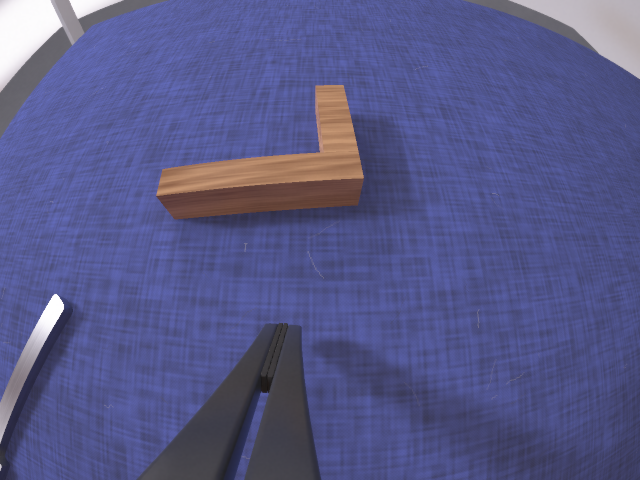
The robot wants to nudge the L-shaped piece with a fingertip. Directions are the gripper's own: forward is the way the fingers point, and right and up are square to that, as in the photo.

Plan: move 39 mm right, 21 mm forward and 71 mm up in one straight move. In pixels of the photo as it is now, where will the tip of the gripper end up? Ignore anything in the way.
[386, 154]

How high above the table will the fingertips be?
35 mm

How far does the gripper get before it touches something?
All the way
